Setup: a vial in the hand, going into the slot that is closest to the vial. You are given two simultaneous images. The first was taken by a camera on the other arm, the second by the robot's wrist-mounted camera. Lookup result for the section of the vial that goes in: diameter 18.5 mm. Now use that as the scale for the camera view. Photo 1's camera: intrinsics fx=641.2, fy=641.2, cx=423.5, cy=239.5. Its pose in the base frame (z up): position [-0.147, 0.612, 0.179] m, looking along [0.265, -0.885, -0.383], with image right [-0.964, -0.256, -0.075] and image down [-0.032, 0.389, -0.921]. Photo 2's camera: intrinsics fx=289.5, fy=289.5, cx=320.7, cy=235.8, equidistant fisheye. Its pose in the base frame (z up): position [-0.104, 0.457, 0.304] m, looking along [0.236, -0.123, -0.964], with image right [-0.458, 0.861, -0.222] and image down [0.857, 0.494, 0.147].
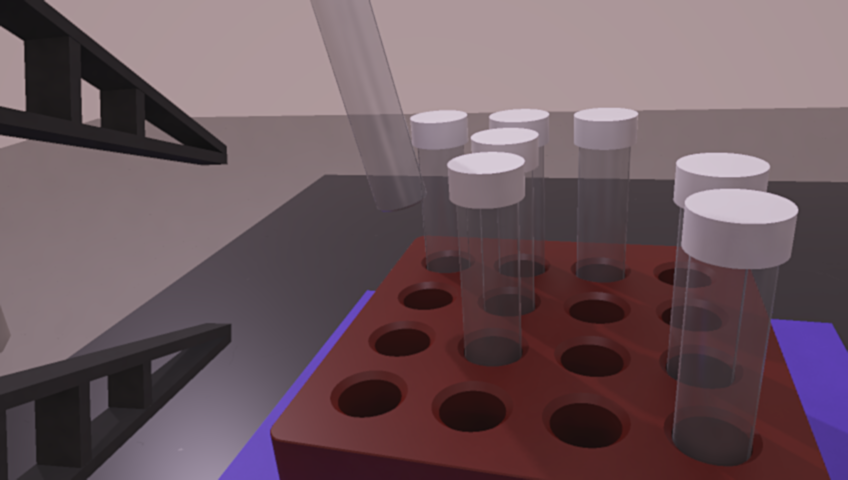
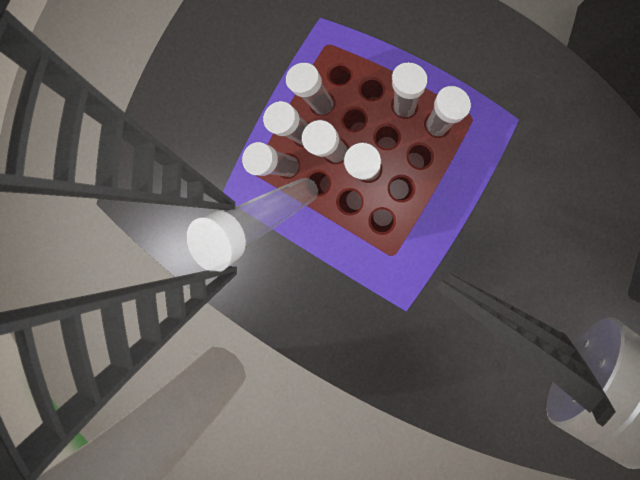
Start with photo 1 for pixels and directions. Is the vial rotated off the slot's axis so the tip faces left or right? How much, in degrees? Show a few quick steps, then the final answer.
Tip at (402, 202)
50 mm back along its center line: (359, 63)
If it were straight, that would be at (389, 58)
The difference has a component of 30.0 px left
At about 3.04 px/mm, that's 30.0 / 3.04 = 9.9 mm
Its rear end leans asin(9.9 / 50) = 11° that way, so its tip points right
=> right, 11°
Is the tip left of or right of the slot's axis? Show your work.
Tip at (402, 202), slot at (427, 295)
Gap along the axis ≈ 38.7 mm
Pushed straight in, it lands at (411, 298)
Its miss has a component of 16.5 px left
Scale that way ≈ 2.62 px/mm
Offset = 16.5 / 2.62 = 6.3 mm
=> left
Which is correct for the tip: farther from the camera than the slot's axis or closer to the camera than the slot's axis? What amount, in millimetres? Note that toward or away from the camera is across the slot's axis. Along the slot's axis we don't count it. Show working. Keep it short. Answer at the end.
Photo 1: tip at (402, 202), slot at (427, 295)
Photo 2: tip at (306, 190), slot at (317, 183)
Let g be the gap along the axis, d the offset away from photo 1's camera, and s the offset to the right in photo 1
s ≈ -6.3 mm
In photo 1 it looks 33.5 mm out along the axis: 0.89 g + 0.46 d + 0.01 s = 33.5
In photo 2 it looks 7.7 mm out along the axis: 0.24 g + 0.97 d - 0.04 s = 7.7
Solving: g = 38.7 mm, d = -1.9 mm
=> closer, 1.9 mm
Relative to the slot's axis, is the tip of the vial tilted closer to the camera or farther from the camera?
closer
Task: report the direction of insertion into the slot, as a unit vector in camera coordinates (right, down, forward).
[0.07, 0.92, 0.38]
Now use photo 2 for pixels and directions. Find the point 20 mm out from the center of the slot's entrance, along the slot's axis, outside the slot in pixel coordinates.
(311, 182)
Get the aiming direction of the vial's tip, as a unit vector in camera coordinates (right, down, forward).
[0.29, -0.33, 0.90]
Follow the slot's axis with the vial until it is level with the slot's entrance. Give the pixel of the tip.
(318, 190)
